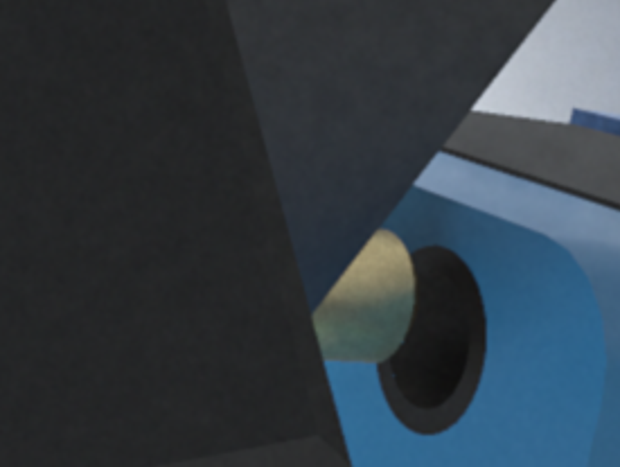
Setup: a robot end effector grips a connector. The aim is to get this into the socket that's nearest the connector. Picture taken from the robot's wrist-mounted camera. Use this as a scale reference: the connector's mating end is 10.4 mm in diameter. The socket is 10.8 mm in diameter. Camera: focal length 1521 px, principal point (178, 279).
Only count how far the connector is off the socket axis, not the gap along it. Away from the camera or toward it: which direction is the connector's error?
Away from the camera.
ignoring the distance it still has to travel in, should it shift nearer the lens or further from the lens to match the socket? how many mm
nearer the lens, 1.2 mm
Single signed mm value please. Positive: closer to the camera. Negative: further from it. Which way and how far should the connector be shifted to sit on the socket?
1.2
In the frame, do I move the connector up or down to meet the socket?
down
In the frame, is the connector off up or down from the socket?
up
